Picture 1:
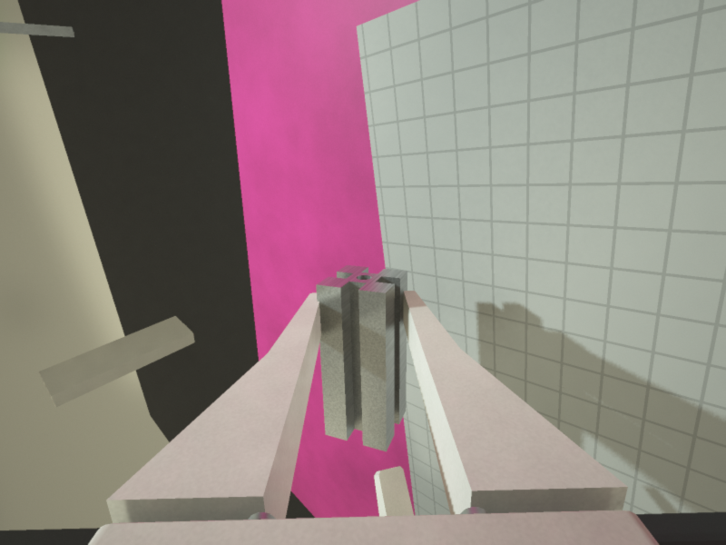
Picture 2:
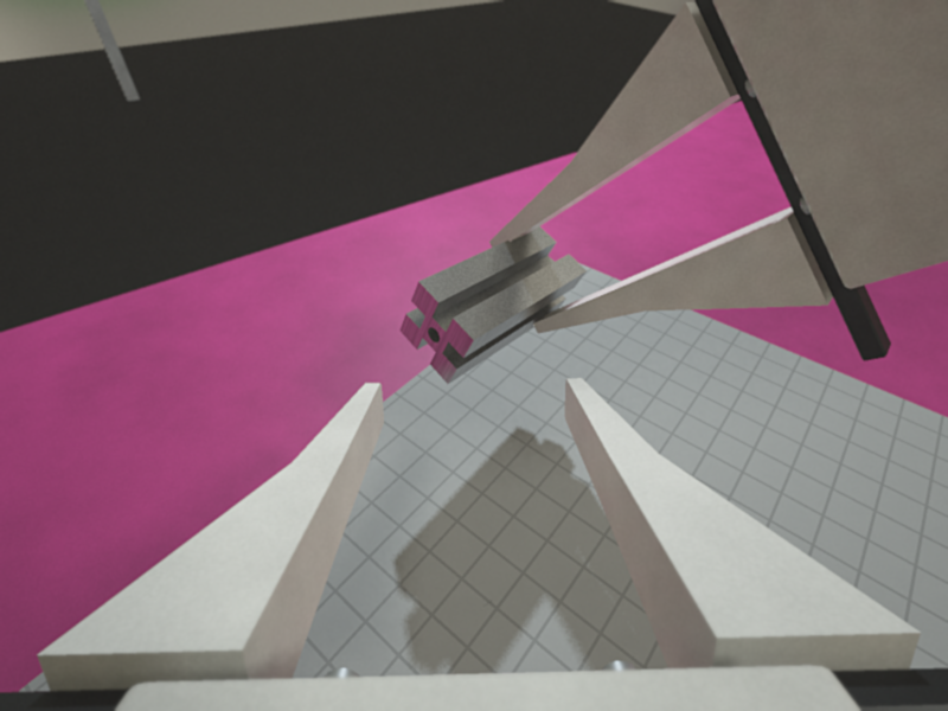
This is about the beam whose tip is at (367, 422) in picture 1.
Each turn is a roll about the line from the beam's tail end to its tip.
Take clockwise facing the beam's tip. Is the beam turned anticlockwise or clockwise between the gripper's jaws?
Anticlockwise
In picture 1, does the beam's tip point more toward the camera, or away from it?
Away
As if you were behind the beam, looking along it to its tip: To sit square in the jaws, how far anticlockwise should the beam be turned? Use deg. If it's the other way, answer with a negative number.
23
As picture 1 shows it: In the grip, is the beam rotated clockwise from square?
Yes
